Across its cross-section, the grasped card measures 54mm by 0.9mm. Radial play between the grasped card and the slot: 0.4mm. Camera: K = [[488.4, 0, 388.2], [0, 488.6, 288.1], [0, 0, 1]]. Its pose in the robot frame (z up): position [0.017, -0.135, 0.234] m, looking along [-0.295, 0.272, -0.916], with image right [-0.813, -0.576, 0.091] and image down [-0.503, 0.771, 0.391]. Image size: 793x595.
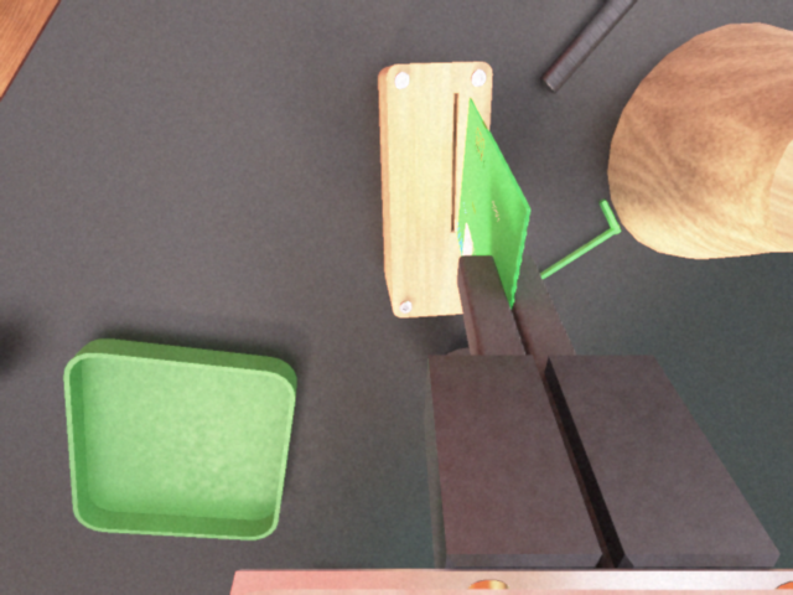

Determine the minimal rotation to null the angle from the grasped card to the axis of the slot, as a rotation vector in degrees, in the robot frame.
[13, 3, 0]

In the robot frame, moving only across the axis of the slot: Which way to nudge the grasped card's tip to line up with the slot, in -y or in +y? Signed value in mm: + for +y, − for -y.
0.2

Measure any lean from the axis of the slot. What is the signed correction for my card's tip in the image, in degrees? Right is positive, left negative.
-5.1°

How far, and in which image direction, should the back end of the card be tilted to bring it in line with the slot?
5.1° to the right

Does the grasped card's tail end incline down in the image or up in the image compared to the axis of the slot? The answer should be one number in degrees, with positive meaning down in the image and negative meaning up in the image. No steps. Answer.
12.4

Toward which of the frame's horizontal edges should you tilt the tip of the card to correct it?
Toward the bottom edge

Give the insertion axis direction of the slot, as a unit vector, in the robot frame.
[0.00, 0.00, -1.00]

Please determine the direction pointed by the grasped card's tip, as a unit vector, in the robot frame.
[0.05, -0.23, -0.97]

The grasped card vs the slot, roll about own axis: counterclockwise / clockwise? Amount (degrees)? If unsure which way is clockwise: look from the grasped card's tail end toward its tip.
1.1° clockwise

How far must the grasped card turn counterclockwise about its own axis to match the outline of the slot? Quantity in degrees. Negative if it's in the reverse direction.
1.1
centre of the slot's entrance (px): [454, 166]
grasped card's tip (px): [463, 172]
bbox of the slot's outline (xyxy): [451, 94, 458, 230]
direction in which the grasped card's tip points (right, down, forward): [0.00, -0.58, 0.81]
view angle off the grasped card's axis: 23.5°
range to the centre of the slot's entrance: 20.4 cm
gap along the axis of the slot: 14.3 mm
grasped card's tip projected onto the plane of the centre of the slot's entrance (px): [455, 165]
